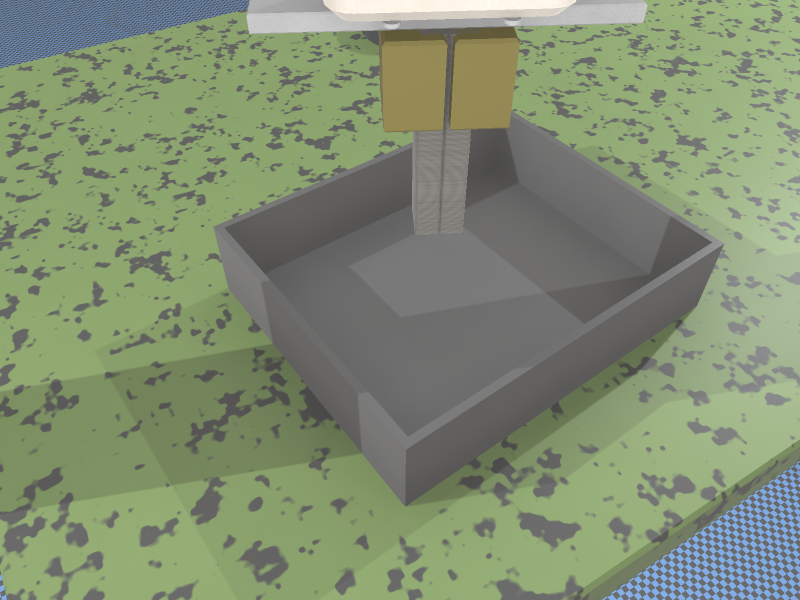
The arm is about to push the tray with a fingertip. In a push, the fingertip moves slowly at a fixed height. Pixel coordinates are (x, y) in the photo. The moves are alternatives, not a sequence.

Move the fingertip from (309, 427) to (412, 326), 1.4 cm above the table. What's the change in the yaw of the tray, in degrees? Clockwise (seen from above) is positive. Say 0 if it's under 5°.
0

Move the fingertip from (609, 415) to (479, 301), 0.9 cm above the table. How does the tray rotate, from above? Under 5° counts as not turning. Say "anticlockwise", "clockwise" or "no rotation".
no rotation

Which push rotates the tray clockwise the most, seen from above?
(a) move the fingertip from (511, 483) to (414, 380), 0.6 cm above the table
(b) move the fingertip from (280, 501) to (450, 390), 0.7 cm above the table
(a)
